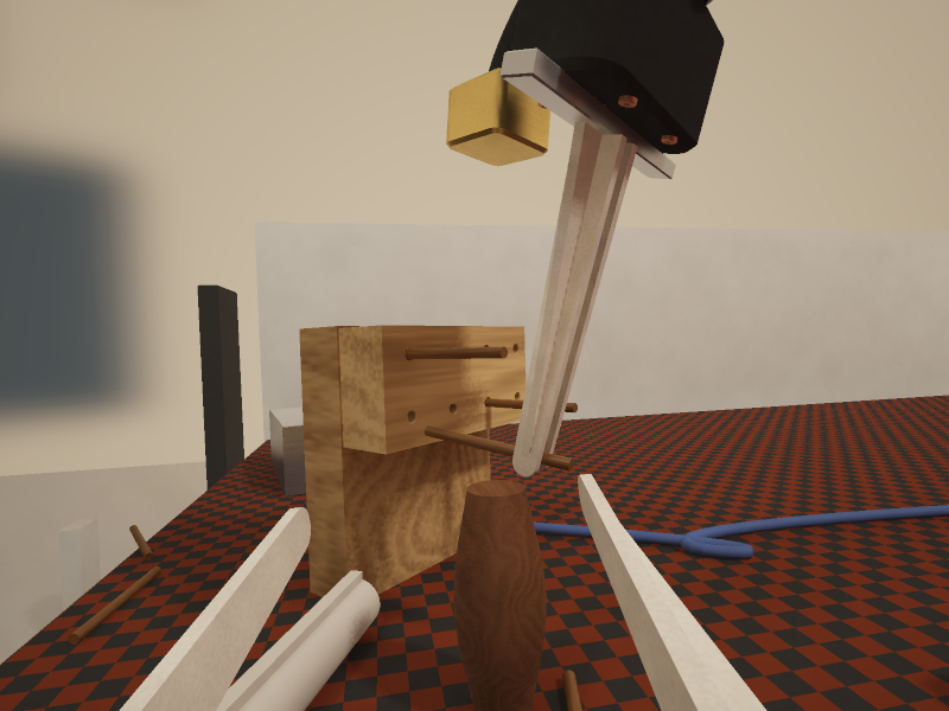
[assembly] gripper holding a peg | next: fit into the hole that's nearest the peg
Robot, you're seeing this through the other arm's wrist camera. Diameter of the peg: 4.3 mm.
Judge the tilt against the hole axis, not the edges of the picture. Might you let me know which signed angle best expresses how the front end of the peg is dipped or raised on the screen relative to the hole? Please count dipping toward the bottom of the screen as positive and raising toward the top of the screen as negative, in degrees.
-5.6°
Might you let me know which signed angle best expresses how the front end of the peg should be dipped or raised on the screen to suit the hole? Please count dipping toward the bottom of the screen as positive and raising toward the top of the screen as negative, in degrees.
+5.6°
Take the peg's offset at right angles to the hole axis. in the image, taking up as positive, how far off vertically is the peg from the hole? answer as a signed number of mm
-5.1 mm
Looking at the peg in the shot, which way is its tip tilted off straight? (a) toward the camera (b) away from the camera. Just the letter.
a
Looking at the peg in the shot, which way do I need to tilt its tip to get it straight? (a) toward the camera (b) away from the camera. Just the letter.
b
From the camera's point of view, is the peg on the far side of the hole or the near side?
The near side
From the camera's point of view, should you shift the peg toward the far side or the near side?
The far side
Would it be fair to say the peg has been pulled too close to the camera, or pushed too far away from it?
pulled
